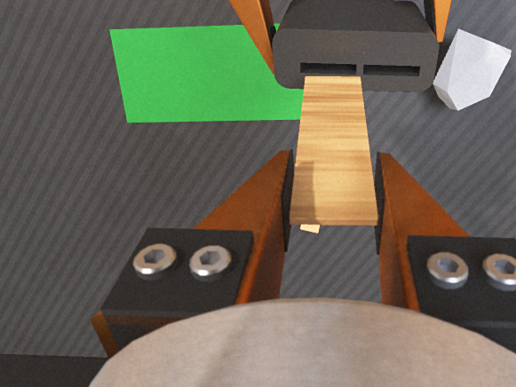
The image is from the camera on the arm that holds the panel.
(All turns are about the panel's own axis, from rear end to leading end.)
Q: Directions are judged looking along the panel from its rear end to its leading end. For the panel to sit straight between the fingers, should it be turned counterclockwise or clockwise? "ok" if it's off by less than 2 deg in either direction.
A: ok
